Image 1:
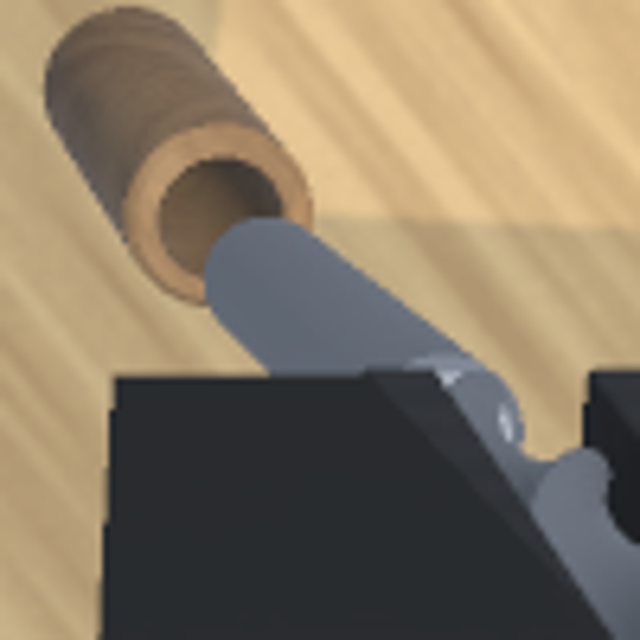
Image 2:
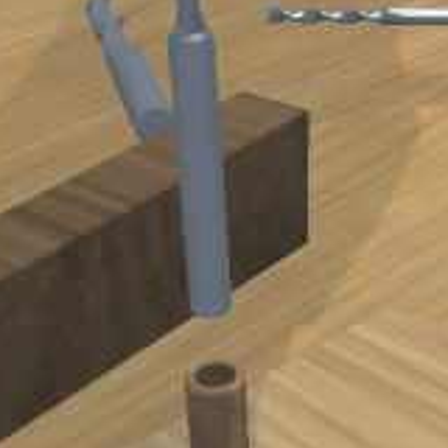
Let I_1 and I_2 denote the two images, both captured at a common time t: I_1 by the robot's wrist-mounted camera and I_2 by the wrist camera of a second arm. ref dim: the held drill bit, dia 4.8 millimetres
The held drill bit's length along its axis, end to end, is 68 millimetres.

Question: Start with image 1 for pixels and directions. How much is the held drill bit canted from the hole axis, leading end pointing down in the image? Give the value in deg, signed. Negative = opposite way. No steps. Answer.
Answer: 7
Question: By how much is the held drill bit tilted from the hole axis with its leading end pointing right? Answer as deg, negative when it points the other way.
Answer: 1
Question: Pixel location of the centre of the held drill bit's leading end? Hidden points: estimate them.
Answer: x=265, y=278
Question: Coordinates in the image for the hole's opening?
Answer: x=220, y=219
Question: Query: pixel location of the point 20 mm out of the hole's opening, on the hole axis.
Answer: x=328, y=368
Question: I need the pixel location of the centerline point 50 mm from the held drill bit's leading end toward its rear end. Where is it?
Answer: x=618, y=585
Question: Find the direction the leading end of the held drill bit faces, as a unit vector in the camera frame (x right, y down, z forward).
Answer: [0.03, -0.05, 1.00]
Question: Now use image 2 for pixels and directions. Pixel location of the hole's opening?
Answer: x=215, y=375
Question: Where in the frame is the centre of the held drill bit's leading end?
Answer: x=211, y=310
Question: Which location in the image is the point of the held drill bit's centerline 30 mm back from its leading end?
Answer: x=190, y=36
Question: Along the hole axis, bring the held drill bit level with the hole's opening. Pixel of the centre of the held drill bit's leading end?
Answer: x=215, y=374
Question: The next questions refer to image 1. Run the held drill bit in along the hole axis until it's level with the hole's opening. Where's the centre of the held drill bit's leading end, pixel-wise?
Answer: x=220, y=216
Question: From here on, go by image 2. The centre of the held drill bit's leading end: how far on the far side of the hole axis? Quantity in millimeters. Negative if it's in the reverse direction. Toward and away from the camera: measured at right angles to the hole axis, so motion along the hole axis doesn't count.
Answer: 0.1
